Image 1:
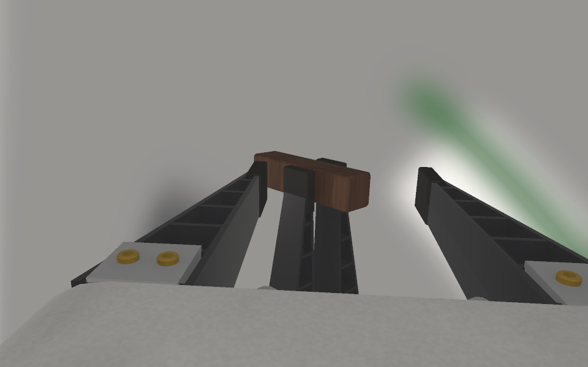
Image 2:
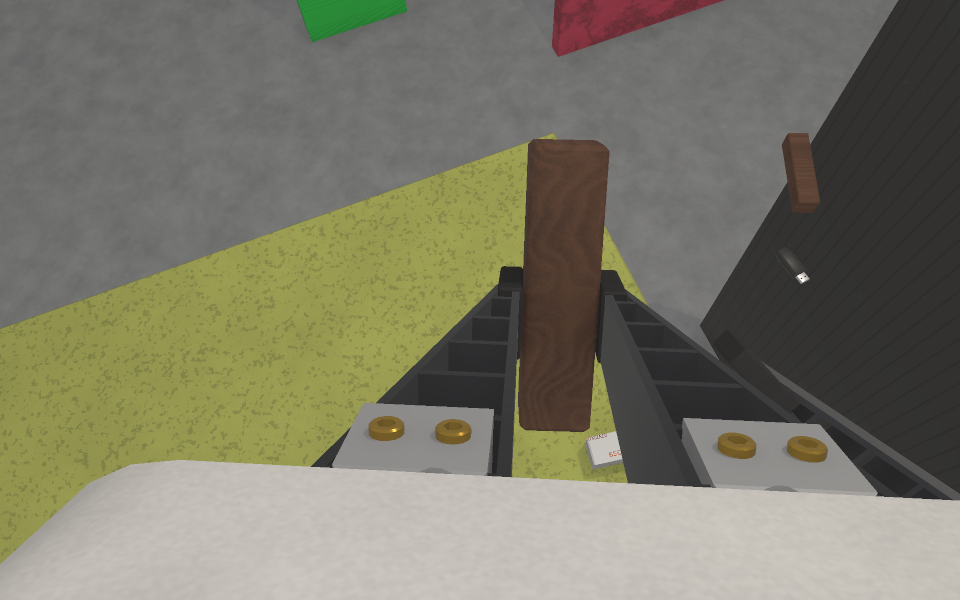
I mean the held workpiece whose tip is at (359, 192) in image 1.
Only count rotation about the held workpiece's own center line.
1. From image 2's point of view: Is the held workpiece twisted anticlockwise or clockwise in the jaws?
anticlockwise
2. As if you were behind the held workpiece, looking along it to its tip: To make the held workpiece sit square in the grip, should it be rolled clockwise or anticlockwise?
clockwise
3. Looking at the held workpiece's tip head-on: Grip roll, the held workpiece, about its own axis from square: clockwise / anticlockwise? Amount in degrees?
2° clockwise
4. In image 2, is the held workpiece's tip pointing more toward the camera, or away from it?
away
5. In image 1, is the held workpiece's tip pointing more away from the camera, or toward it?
toward
